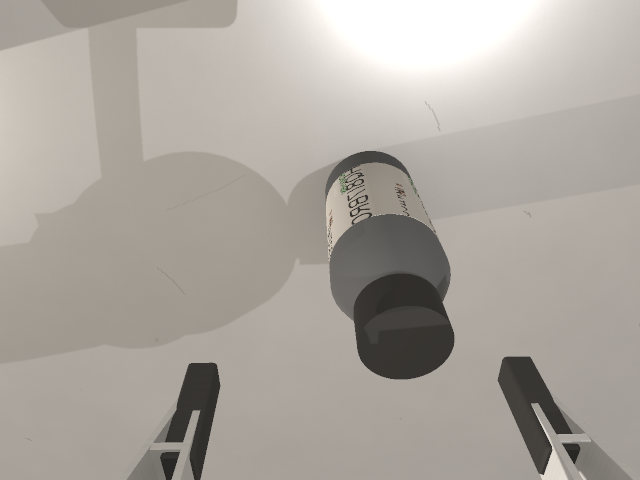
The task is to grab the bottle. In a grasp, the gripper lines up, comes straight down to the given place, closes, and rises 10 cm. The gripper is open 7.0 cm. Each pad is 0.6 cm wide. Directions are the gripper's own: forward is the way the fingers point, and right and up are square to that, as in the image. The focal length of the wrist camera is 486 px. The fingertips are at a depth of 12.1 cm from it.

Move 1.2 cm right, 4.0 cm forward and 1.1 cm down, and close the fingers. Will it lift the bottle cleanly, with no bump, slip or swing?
Yes.
